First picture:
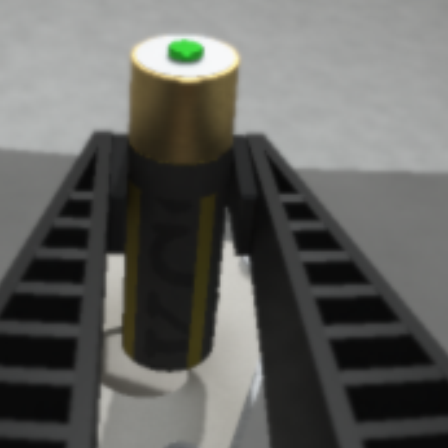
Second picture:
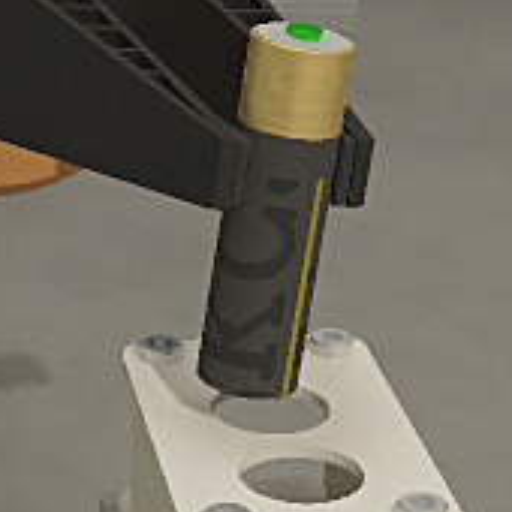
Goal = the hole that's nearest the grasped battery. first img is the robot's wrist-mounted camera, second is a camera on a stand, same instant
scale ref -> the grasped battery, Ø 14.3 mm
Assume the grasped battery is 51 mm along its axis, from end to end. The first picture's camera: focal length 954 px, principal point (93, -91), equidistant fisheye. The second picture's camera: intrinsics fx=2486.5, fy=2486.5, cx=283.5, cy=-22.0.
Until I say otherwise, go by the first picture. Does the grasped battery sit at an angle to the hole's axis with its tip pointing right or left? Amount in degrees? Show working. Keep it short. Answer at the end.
Tip at (167, 343)
50 mm back along its center line: (185, 55)
If it were straight, that would be at (231, 60)
The difference has a component of 46.1 px left
At about 7.6 px/mm, that's 46.1 / 7.6 = 6.1 mm
Its tail end leans asin(6.1 / 50) = 7° that way, so its tip points right
So: 7° right
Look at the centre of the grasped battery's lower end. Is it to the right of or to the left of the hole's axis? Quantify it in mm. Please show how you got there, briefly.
Tip at (167, 343), hole at (137, 360)
Gap along the axis ≈ 4.7 mm
Pushed straight in, it lands at (162, 364)
Its miss has a component of 24.6 px right
Scale that way ≈ 6.32 px/mm
Offset = 24.6 / 6.32 = 3.9 mm
So: 3.9 mm right
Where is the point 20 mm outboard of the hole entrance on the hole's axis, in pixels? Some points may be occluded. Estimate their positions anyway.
(159, 264)
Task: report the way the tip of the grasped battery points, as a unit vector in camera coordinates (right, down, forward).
[-0.01, 0.96, 0.27]
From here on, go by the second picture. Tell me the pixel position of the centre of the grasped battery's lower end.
(246, 380)
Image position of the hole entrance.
(270, 407)
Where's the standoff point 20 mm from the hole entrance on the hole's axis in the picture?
(277, 274)
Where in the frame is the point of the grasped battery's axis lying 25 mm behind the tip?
(274, 211)
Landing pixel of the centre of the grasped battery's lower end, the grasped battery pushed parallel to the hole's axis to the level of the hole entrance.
(245, 411)
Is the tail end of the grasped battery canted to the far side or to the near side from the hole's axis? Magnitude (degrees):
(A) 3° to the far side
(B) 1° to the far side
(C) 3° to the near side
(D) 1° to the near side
A
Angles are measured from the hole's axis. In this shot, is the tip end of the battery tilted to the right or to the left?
It's tilted to the left.
